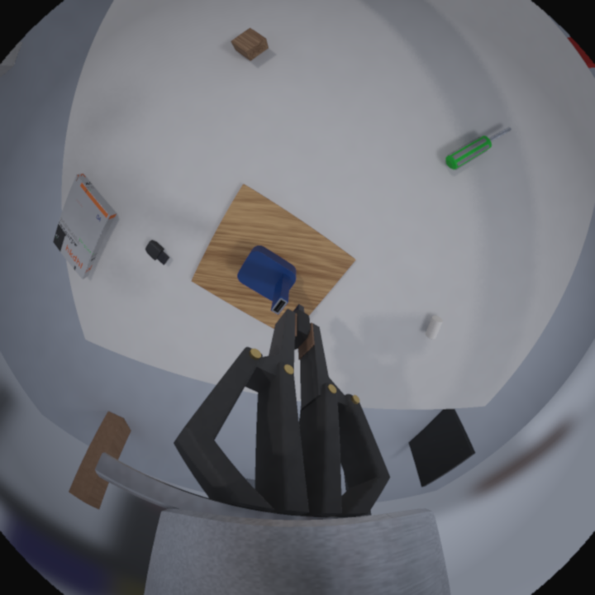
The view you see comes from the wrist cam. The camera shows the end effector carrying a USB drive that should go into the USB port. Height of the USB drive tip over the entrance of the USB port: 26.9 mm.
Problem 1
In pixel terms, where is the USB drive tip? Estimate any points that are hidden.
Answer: (296, 311)
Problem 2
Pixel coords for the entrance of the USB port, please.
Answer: (279, 306)
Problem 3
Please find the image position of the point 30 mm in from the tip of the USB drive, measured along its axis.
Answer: (296, 339)
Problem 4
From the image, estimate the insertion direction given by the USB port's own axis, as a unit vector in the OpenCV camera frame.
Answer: [0.00, -0.48, 0.88]
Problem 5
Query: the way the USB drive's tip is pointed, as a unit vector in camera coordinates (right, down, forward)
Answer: [0.00, -0.48, 0.88]
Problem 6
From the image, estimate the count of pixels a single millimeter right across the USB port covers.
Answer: 1.2
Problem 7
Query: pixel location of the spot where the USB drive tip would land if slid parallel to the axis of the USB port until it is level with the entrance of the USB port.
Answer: (296, 293)
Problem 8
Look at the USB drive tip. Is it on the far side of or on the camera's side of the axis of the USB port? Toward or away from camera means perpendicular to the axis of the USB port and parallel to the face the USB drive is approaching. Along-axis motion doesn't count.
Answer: Camera's side
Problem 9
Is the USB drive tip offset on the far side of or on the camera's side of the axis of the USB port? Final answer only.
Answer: Camera's side
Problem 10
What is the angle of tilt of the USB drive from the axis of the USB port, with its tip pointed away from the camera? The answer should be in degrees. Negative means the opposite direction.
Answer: 0
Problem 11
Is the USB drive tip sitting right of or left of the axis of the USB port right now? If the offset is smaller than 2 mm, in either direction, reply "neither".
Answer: Right
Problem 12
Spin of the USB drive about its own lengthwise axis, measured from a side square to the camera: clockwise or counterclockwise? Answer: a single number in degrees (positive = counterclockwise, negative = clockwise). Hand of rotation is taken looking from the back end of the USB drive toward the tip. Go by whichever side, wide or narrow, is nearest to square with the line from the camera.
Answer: -34
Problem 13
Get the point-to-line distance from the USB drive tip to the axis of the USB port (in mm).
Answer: 18.3 mm
